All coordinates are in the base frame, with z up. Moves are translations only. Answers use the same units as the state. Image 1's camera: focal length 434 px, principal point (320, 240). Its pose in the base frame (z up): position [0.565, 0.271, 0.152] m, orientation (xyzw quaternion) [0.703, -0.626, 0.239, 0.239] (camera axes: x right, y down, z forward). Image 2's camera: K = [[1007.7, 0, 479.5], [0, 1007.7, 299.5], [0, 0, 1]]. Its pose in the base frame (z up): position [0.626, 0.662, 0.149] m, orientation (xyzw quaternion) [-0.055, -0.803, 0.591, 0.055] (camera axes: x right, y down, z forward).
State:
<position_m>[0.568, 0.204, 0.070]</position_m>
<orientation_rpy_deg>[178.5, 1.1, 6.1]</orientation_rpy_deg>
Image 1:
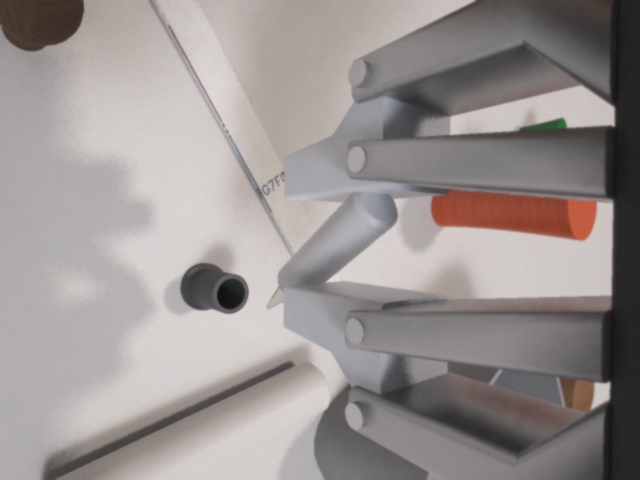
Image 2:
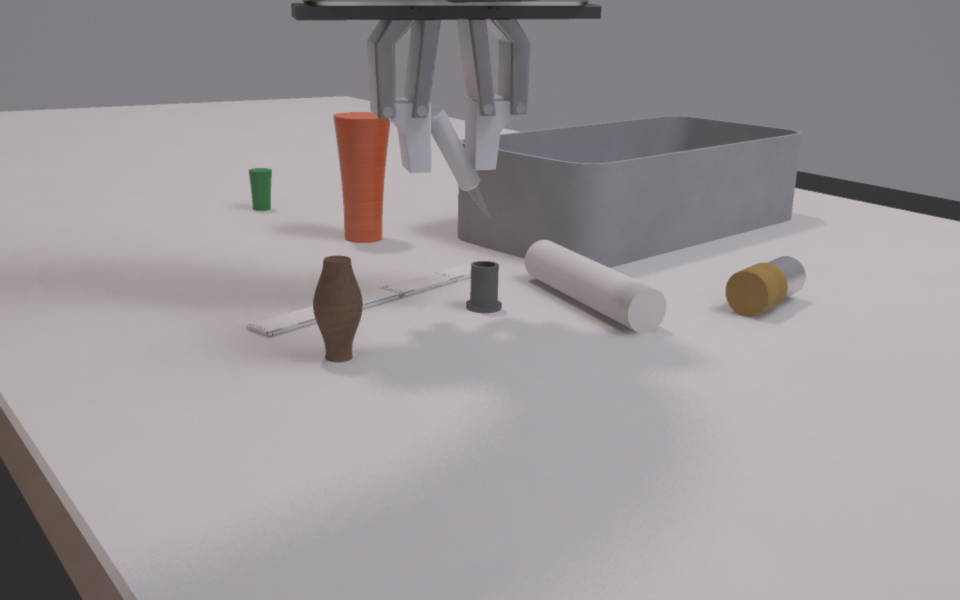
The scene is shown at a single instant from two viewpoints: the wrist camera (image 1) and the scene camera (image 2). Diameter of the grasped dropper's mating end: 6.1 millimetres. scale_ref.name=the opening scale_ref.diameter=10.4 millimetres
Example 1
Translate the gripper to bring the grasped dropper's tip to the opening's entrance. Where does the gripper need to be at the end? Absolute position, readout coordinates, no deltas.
[0.569, 0.204, 0.047]
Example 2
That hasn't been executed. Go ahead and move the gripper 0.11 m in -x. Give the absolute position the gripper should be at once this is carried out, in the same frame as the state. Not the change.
[0.458, 0.204, 0.070]
